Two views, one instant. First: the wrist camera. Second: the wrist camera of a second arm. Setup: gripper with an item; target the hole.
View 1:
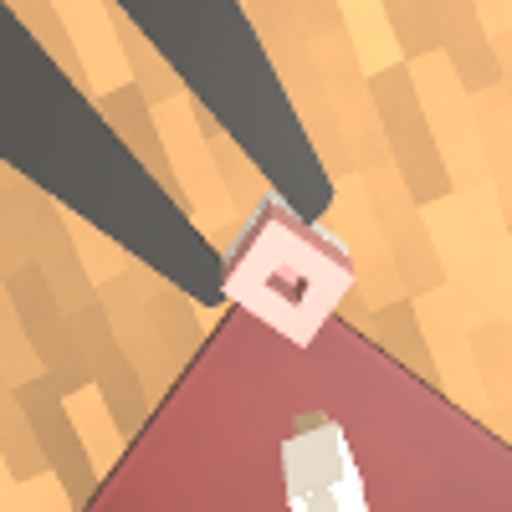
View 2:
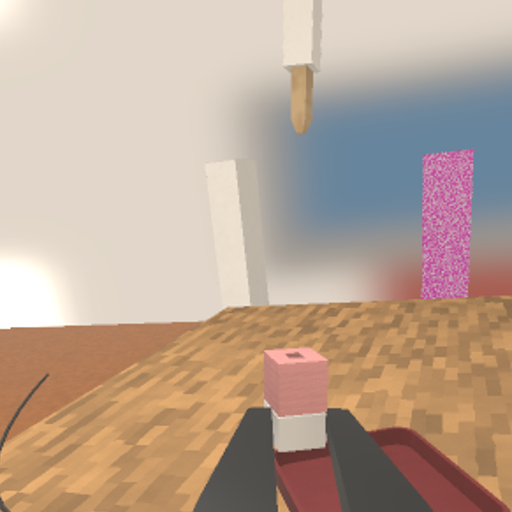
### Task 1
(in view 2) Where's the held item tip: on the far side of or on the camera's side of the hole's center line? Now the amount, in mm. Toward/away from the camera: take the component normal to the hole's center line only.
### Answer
far side, 5.9 mm

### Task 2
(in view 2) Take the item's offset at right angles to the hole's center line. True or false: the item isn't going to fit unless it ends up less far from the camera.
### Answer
True

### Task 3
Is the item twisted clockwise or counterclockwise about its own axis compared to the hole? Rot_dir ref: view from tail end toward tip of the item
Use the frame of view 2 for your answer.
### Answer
clockwise

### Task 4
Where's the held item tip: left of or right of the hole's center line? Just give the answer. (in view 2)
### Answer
right

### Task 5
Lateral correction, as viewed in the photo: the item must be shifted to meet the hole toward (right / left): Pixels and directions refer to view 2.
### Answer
Left
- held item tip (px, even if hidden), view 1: [314, 422]
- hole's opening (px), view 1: [288, 284]
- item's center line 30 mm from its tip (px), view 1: [326, 495]
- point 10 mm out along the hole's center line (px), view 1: [289, 297]
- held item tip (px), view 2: [300, 133]
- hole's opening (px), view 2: [294, 355]
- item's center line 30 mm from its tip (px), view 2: [303, 20]
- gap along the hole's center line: 69.2 mm
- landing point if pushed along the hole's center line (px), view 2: [298, 351]
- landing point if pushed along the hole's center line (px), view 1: [300, 311]
